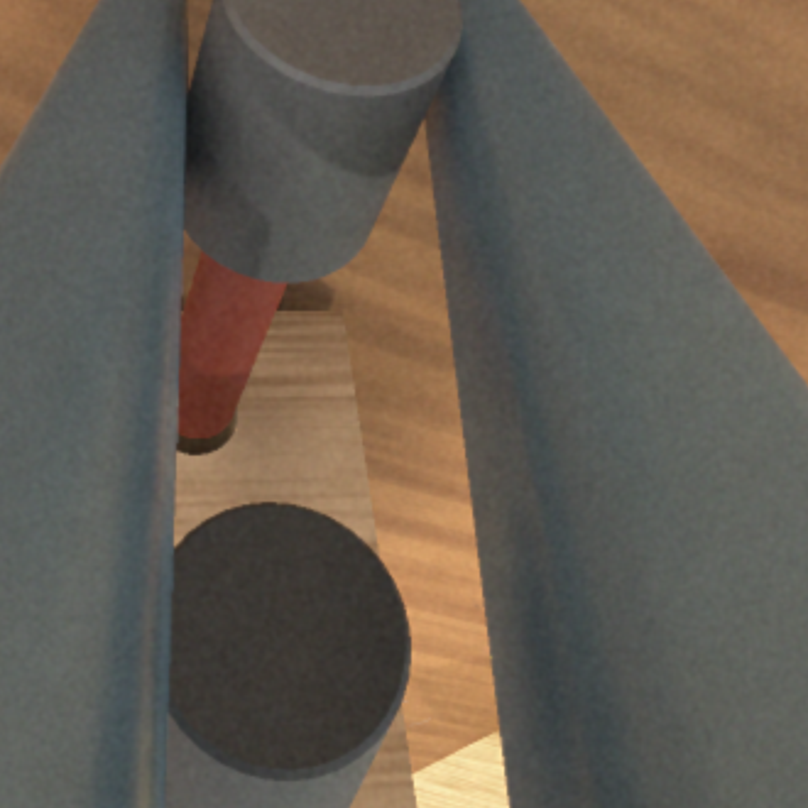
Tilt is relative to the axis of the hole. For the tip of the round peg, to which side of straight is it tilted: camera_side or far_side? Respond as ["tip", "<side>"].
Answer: ["tip", "far_side"]
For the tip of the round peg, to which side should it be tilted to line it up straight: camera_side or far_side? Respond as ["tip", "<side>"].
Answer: ["tip", "camera_side"]
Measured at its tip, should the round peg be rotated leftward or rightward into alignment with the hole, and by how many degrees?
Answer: Rightward, 5°
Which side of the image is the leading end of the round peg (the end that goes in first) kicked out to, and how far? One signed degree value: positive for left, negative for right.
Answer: 5°
